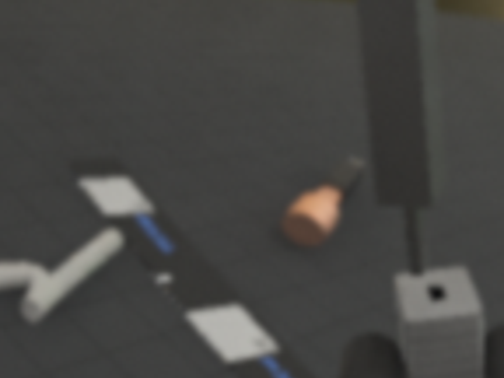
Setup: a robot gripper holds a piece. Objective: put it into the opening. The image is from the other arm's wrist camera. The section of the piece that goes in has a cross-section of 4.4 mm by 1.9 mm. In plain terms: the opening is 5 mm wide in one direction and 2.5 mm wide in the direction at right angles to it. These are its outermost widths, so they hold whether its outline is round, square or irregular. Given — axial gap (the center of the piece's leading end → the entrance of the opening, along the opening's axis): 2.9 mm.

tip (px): (419,270)
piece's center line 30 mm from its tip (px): (402,77)
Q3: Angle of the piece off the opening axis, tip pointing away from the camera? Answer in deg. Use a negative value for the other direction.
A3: -2
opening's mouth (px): (437,292)
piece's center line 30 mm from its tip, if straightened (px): (408,78)
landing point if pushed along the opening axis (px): (420,287)
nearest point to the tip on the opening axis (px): (436,276)
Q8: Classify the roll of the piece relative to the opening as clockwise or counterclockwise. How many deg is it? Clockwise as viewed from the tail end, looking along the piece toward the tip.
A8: Unclear from this view: somewhere between 52 degrees clockwise and 2 degrees counterclockwise. A closer look or another angle would help.
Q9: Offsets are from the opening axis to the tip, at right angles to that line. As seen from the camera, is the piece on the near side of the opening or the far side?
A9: far
